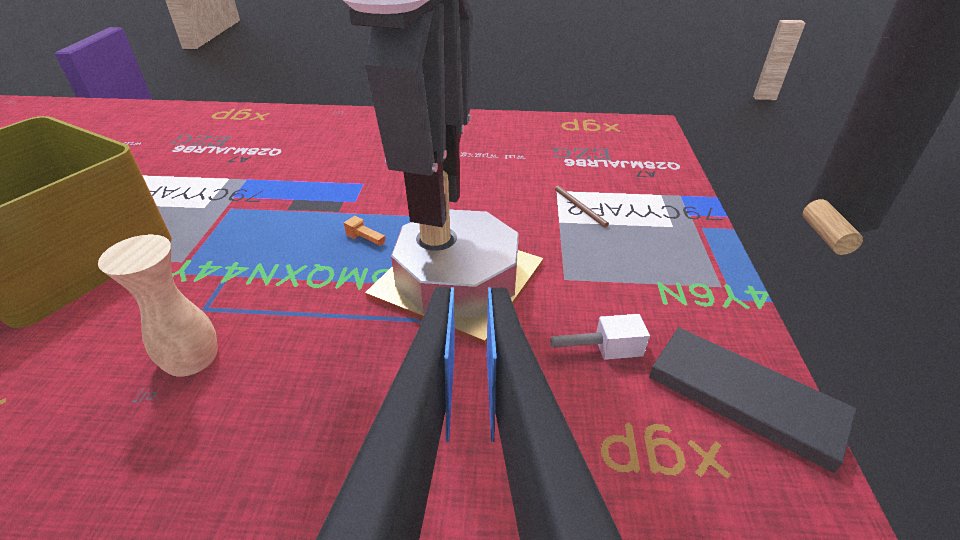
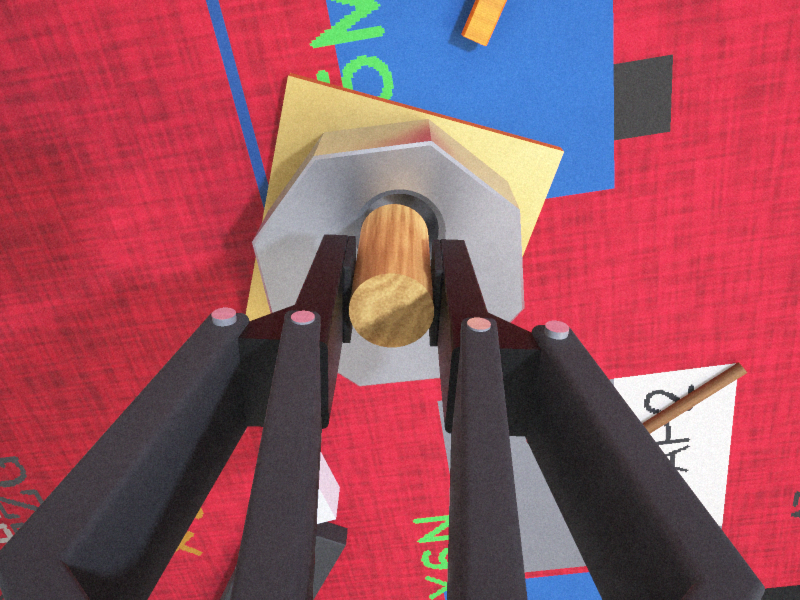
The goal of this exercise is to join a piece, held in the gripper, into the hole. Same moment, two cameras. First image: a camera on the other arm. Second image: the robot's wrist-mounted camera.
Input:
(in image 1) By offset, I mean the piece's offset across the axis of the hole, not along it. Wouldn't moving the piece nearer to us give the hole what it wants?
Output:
No
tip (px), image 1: (435, 236)
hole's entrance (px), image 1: (436, 238)
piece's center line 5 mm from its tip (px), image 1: (435, 230)
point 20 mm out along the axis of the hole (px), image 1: (434, 213)
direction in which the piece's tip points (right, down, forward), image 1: [0.00, 0.77, 0.64]
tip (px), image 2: (394, 236)
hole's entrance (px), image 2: (399, 233)
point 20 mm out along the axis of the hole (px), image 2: (399, 262)
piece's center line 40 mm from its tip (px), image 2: (391, 301)
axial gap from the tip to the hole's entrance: 2.4 mm
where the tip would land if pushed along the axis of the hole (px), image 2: (394, 233)
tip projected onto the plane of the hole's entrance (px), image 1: (435, 239)
